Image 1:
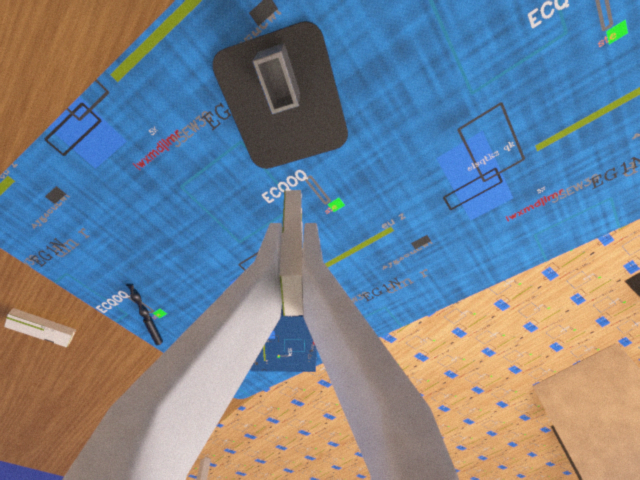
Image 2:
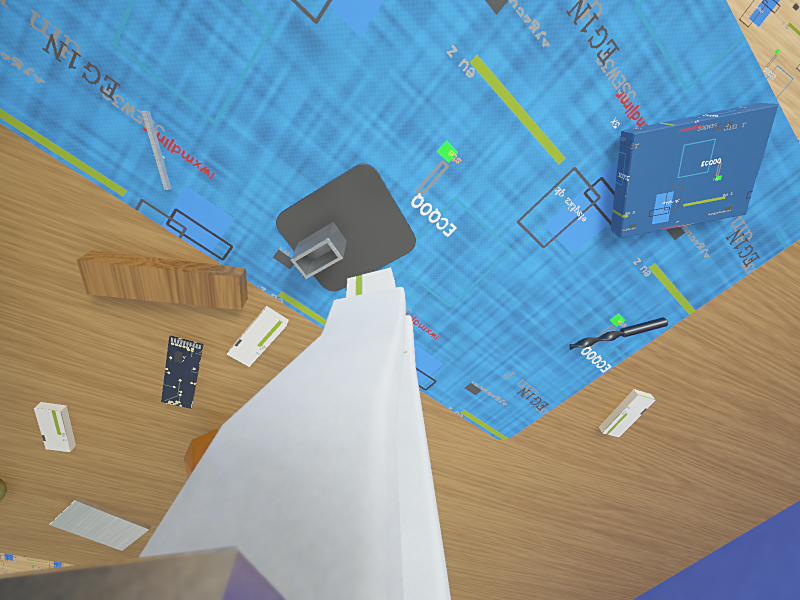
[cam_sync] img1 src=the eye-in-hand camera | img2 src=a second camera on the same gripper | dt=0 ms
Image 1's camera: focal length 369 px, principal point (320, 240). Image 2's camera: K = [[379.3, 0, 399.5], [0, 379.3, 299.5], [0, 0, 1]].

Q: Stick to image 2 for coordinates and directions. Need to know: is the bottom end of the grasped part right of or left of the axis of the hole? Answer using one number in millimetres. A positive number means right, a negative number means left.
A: 26
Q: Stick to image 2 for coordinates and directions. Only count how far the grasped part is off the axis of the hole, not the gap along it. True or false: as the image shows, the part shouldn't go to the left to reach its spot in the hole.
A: False
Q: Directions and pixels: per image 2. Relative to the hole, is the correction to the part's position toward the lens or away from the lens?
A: Away from the lens
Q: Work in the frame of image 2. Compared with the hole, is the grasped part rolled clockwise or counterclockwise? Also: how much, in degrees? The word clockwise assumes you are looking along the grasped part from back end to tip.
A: Clockwise, 17 degrees
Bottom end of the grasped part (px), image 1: (293, 208)
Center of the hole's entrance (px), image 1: (276, 84)
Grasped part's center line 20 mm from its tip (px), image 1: (293, 240)
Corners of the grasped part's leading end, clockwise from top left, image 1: (284, 189), (301, 189), (302, 226), (286, 226)
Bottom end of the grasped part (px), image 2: (371, 279)
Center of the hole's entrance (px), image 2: (316, 259)
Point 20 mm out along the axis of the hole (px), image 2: (310, 276)
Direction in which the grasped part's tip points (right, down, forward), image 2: [-0.09, -0.48, 0.87]
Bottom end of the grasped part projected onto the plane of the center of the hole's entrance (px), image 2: (373, 230)
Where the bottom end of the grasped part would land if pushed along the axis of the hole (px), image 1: (297, 153)
